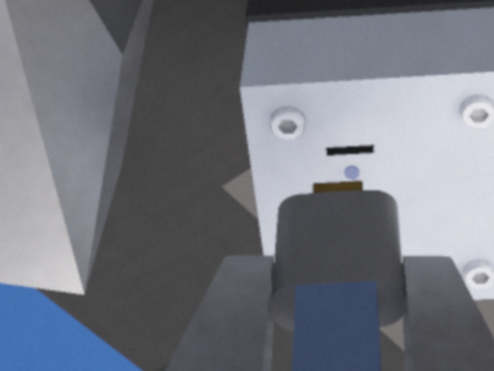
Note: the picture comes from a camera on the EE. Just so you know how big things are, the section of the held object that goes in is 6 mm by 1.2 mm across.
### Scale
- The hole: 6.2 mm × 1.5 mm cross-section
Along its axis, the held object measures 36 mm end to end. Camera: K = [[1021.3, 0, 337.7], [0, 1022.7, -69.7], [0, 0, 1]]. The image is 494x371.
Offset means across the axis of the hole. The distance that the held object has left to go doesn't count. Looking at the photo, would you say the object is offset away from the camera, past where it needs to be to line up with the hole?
No
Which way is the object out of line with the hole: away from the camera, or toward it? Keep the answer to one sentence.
It is out of line toward the camera.
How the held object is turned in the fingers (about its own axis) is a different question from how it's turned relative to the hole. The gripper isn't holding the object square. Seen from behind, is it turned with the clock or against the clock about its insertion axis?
It's turned against the clock.
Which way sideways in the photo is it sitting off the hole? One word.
left
